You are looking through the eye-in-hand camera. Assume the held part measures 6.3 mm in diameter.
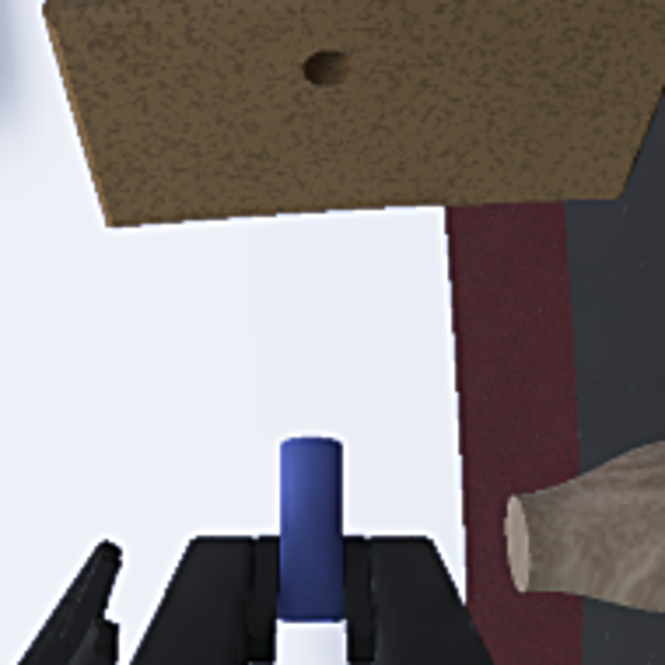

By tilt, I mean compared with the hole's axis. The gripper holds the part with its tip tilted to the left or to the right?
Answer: The tip is tilted to the right.
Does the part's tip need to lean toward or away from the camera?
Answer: It needs to lean away from the camera.
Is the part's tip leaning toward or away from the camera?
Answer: It's leaning toward the camera.
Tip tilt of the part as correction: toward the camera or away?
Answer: As correction, the tip should be tilted 8° away from the camera.
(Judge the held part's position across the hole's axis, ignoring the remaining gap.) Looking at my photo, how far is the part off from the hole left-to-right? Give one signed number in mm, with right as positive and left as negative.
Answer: -6.1 mm
